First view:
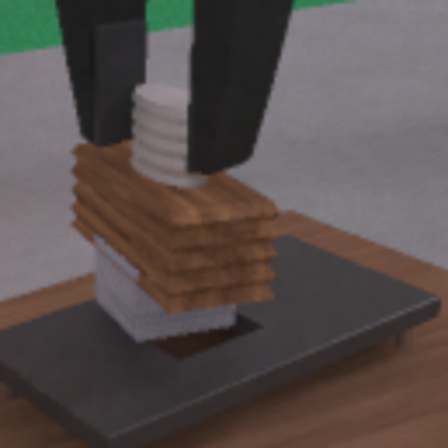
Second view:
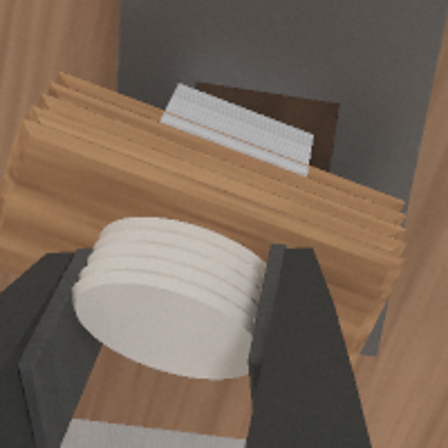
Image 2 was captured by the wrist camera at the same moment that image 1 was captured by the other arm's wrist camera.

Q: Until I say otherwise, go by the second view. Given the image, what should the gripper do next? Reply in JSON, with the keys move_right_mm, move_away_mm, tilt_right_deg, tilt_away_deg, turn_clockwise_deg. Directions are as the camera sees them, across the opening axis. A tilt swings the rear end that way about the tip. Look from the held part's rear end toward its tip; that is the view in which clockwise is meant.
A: {"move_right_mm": 5.5, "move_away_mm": -3.2, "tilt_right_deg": 1, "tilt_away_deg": 4, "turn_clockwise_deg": -14}

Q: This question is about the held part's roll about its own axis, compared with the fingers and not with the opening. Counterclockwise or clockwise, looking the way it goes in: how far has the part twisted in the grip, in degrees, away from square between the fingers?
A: clockwise, 24 degrees
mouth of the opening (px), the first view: (188, 324)
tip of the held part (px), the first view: (163, 314)
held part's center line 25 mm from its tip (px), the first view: (166, 208)
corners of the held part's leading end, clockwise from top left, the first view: (98, 302), (186, 289), (230, 326), (136, 341)
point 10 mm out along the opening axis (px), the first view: (187, 282)
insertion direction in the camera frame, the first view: [0.01, 0.95, 0.32]
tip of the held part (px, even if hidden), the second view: (224, 165)
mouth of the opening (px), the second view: (260, 155)
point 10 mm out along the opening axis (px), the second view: (253, 184)
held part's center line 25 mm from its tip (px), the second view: (201, 236)
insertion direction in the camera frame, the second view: [-0.01, -0.48, 0.88]
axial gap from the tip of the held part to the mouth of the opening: 1 mm
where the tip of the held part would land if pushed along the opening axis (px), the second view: (225, 162)
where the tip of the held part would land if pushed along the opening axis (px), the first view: (163, 318)
